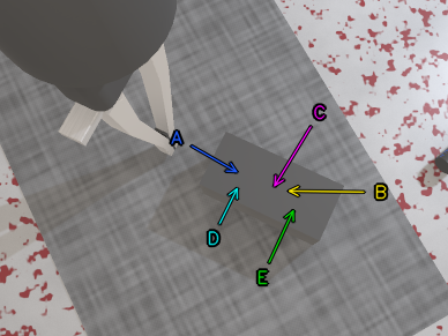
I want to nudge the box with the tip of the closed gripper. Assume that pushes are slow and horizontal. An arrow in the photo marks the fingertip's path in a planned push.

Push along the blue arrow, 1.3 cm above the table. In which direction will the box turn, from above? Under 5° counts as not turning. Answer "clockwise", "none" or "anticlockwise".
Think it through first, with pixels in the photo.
The push goes from (191, 146) to (236, 171).
In the photo, it goes mostly right.
The center of mass is at (270, 190).
The push's line passes through the center of mass.
Pushing right, through the center of mass, slides it with almost no turn.
Answer: none
